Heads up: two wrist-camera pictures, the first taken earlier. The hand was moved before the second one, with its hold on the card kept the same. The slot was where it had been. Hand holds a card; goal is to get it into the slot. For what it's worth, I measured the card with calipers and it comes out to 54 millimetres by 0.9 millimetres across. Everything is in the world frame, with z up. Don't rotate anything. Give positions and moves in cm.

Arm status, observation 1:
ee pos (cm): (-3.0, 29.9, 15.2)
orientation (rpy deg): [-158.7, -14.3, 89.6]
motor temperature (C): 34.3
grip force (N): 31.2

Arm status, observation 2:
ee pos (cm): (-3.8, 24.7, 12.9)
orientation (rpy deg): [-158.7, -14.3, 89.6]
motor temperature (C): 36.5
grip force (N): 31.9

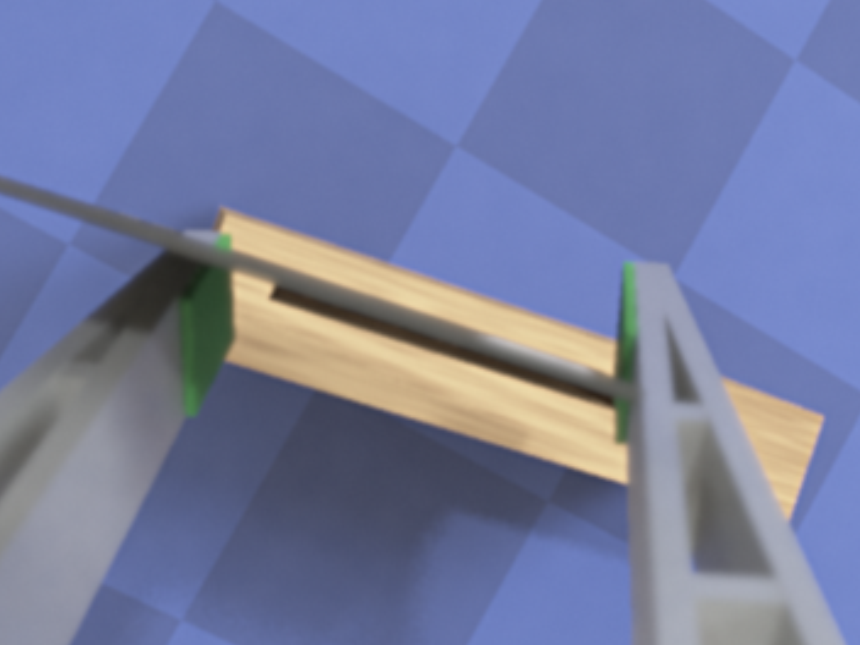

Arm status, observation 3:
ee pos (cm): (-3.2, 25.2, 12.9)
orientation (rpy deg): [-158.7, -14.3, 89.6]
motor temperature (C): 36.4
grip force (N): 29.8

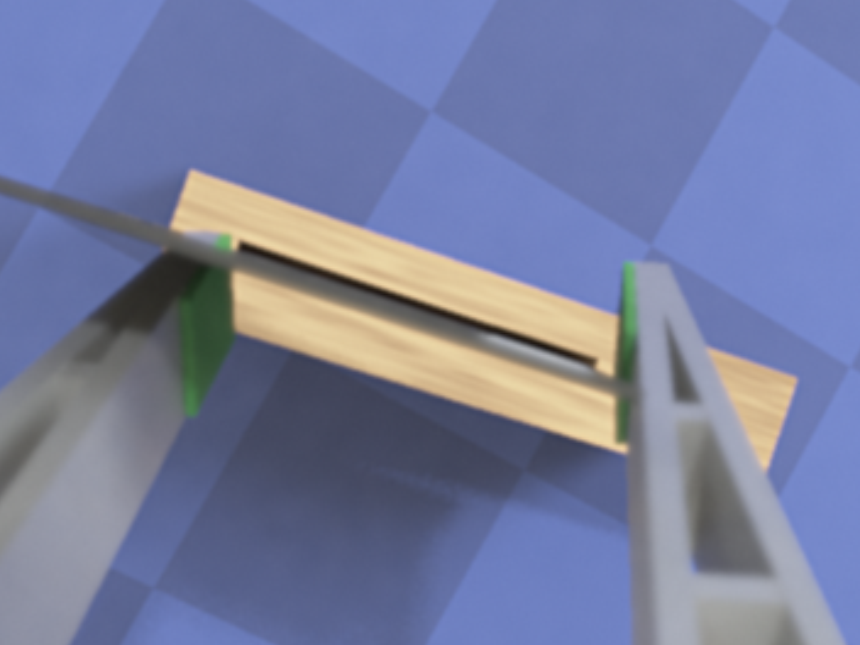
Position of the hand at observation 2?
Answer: (-3.8, 24.7, 12.9)
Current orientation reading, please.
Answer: [-158.7, -14.3, 89.6]
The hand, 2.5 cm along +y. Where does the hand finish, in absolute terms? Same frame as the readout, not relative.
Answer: (-3.2, 27.7, 12.9)
